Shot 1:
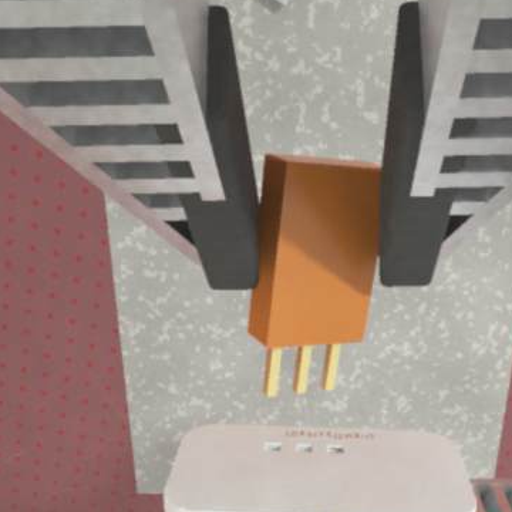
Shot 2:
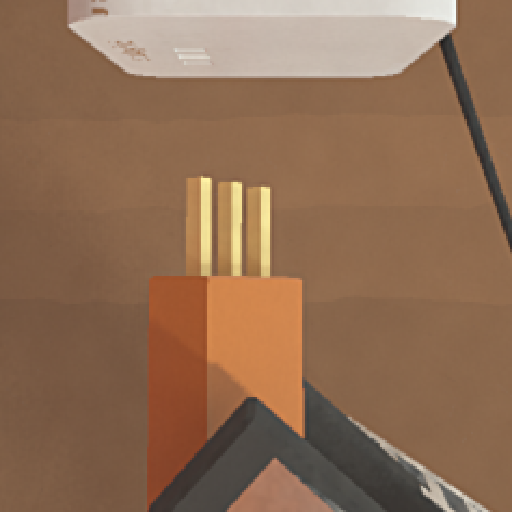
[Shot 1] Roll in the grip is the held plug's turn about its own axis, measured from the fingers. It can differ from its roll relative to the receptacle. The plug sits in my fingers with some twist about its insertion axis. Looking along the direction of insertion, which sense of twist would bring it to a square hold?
Clockwise

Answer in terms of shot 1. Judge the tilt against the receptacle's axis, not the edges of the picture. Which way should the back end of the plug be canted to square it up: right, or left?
It should be canted left.

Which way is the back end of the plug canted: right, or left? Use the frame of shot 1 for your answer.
It's canted right.

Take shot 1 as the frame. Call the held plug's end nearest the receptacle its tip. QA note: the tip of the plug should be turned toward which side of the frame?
Right

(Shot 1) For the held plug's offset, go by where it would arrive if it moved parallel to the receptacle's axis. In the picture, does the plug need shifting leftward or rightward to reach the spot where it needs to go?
It needs shifting rightward.

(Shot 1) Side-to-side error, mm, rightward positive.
-1 mm

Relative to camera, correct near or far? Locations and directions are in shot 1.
Far

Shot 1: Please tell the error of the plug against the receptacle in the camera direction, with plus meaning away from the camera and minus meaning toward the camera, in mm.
-3 mm

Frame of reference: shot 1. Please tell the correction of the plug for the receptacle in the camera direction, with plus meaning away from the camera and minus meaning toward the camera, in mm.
+3 mm

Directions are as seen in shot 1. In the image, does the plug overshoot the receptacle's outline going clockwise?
No.
